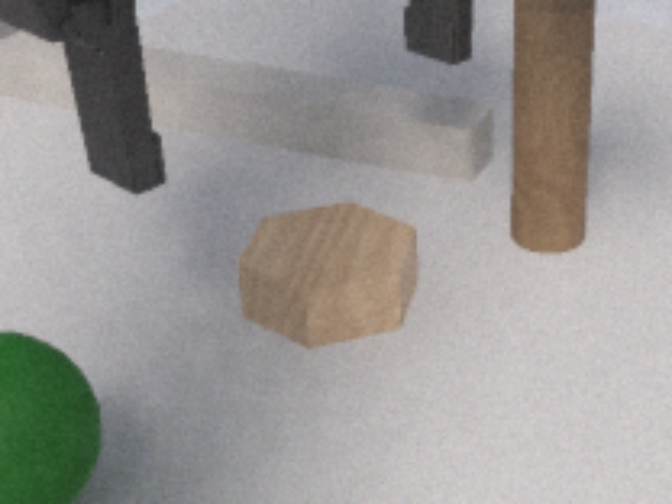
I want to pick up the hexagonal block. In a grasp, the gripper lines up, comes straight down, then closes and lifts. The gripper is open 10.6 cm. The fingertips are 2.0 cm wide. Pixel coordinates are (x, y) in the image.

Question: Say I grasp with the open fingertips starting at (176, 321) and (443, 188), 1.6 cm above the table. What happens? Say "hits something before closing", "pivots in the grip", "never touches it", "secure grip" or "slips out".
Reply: secure grip
